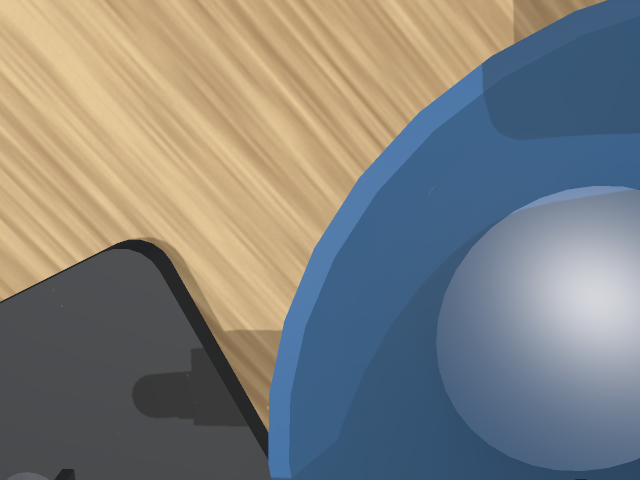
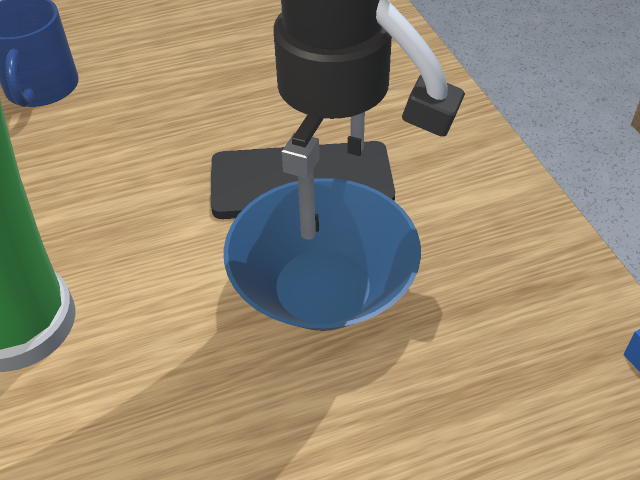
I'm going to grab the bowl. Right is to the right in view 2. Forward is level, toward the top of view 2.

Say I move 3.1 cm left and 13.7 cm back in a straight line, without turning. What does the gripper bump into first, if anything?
The bowl
